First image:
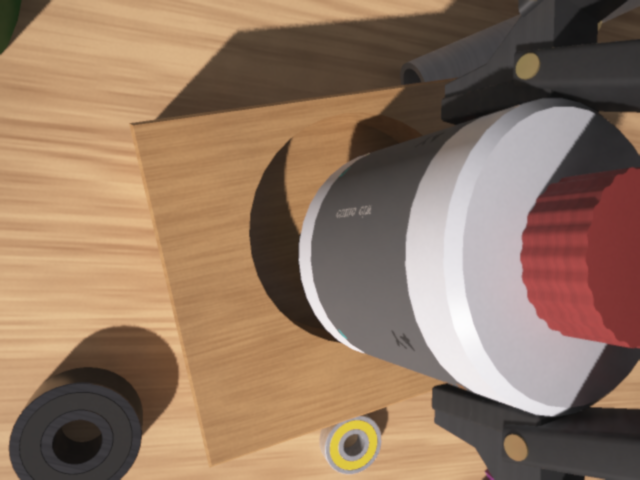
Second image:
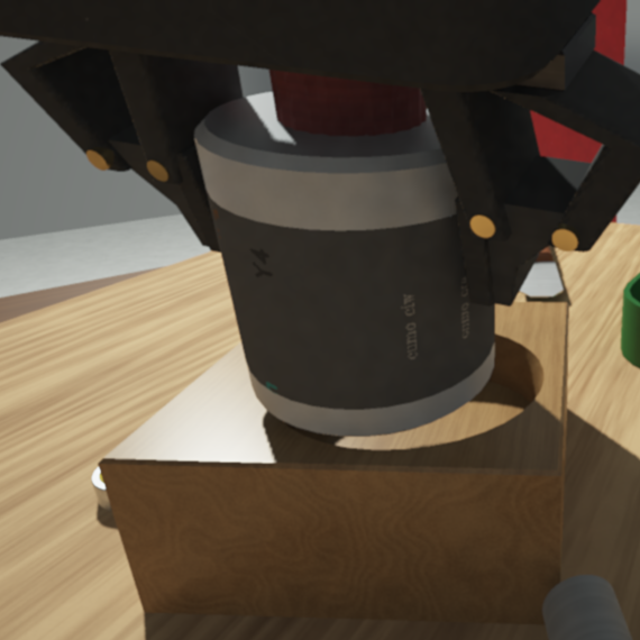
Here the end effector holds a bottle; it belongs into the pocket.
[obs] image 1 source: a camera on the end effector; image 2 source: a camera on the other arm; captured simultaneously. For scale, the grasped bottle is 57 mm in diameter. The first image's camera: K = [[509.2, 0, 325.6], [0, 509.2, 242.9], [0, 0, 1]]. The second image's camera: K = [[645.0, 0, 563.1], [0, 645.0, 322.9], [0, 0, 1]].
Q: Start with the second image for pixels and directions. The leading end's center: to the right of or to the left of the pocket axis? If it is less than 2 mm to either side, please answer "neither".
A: Left
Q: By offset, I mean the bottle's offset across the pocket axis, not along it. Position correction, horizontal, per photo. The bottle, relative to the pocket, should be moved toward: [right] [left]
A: Right
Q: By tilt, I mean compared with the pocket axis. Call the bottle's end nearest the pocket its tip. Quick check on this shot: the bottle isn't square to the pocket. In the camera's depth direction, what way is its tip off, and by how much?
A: Away from the camera, 9°
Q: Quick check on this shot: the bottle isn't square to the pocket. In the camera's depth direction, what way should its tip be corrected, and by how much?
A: Toward the camera, 9°
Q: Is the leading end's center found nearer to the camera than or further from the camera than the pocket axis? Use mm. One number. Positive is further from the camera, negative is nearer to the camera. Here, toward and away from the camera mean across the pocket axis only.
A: -1.7
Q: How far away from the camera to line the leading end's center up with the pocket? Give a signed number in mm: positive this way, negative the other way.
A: 1.7
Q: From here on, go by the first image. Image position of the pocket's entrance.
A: (364, 230)
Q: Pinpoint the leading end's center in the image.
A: (388, 253)
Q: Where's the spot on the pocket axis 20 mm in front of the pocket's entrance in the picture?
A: (395, 234)
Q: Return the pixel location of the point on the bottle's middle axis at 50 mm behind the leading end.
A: (530, 255)
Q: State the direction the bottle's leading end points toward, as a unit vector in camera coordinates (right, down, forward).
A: [-0.45, 0.01, 0.89]
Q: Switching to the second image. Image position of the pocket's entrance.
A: (413, 376)
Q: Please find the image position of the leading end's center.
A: (378, 364)
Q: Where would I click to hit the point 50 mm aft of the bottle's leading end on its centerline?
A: (358, 167)
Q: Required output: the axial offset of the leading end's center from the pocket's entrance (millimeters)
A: 5.0 mm
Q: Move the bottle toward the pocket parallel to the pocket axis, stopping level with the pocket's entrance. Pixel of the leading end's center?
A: (380, 382)
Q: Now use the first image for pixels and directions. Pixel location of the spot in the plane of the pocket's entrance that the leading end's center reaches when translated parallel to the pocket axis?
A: (381, 252)
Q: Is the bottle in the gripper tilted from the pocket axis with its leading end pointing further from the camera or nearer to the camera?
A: Nearer
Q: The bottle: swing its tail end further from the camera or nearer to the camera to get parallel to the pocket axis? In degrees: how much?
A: Nearer, 7°
